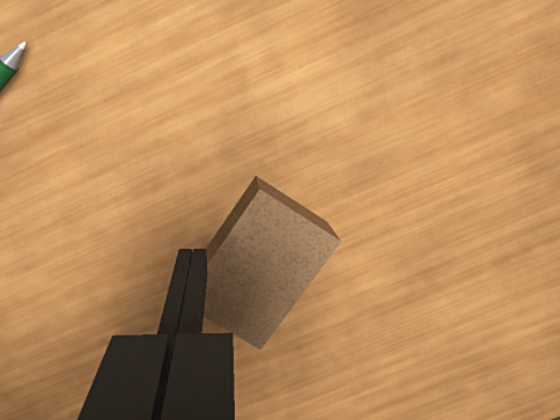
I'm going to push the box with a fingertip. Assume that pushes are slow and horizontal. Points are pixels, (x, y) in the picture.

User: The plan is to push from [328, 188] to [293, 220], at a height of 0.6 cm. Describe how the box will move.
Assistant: It slides along with almost no turn.
